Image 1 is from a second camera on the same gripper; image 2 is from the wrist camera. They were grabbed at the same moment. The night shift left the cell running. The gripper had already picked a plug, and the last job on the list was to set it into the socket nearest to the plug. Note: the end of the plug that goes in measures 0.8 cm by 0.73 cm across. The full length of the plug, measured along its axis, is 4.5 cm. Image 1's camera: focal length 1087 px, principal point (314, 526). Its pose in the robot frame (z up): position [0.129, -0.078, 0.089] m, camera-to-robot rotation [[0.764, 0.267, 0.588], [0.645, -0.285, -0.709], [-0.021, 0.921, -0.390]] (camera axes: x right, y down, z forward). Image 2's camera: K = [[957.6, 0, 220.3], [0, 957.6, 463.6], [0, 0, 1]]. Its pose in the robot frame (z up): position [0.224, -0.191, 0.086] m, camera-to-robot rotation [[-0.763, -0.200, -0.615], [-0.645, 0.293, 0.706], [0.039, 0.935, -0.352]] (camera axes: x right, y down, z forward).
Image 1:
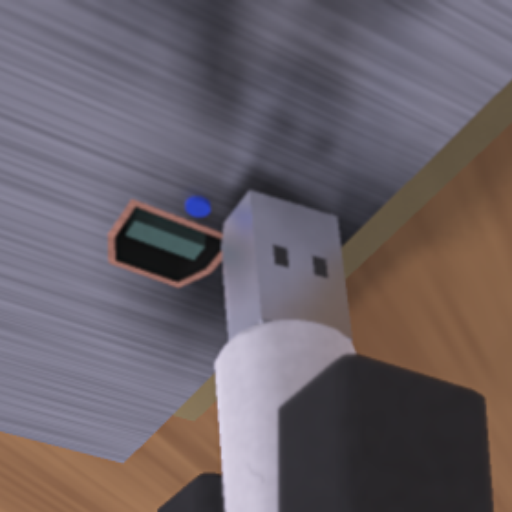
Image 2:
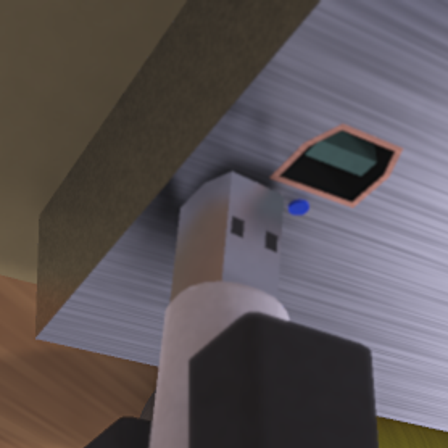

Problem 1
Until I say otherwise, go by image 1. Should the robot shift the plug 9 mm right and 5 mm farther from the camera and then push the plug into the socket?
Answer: Not yet. That move goes the wrong way. Tilt the plug's back end 7° left, pivoting on its leading end. Shift the plug 9 mm left and 5 mm farther from the camera. Then push it straight in.
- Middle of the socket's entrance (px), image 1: (164, 248)
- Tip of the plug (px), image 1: (271, 227)
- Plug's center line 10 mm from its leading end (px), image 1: (282, 333)
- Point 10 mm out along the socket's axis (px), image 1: (155, 348)
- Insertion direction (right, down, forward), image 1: [0.02, -0.92, 0.39]
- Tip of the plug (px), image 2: (237, 202)
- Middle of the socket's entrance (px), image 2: (341, 165)
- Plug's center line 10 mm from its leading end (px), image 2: (229, 294)
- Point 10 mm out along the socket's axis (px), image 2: (351, 261)
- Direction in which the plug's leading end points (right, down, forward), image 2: [0.08, -0.92, 0.38]
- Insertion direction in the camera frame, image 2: [-0.04, -0.94, 0.35]
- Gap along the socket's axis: 1 mm
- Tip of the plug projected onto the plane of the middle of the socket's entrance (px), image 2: (237, 195)
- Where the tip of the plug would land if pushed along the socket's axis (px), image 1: (272, 220)
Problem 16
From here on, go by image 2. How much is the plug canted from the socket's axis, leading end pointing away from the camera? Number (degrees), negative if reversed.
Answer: 2
